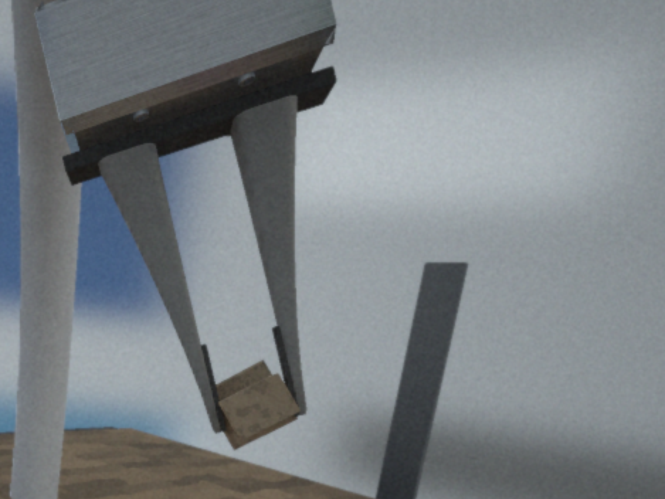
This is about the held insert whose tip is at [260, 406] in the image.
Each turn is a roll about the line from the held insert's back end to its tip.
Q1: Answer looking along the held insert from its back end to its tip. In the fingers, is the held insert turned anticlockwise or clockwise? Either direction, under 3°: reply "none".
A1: Clockwise
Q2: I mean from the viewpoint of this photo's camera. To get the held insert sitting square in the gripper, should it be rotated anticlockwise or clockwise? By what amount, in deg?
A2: Clockwise, 16°
